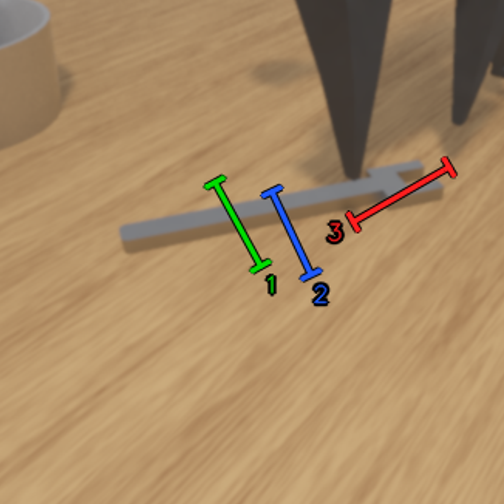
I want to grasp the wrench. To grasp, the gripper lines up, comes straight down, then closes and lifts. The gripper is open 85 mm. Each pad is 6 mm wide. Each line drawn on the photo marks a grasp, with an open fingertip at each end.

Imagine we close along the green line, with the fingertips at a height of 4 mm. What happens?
It's held firmly, and lifts cleanly.
